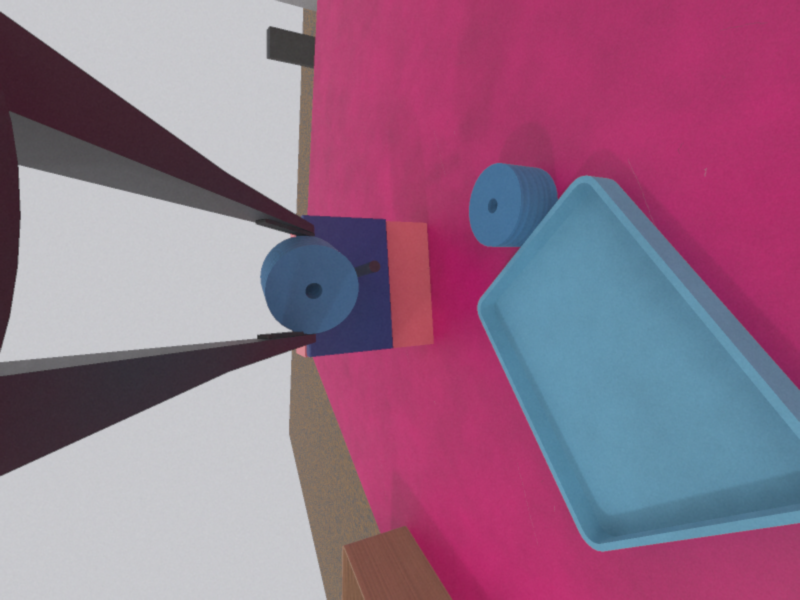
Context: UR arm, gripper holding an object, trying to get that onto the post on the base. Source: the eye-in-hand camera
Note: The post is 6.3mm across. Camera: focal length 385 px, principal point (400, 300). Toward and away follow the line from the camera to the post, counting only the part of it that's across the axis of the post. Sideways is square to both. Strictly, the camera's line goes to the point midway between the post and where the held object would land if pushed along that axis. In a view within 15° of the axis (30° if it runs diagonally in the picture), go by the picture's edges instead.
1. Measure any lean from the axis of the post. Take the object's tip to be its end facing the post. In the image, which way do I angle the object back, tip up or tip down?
Tip down

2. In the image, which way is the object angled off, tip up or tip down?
Tip up

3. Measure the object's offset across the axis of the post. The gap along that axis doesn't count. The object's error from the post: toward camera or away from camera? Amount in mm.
Toward camera, 39.4 mm.
